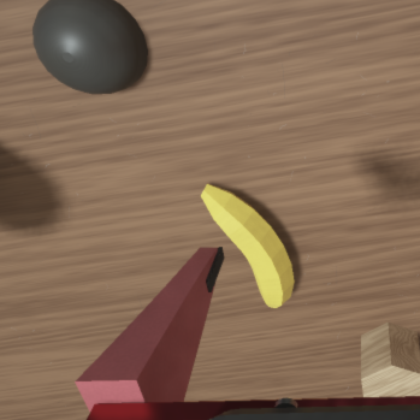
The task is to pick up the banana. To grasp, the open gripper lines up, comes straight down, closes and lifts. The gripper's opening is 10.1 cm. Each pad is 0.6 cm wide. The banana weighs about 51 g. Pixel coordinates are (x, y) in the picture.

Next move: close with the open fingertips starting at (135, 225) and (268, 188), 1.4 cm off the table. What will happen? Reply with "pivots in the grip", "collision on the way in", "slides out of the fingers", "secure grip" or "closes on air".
slides out of the fingers
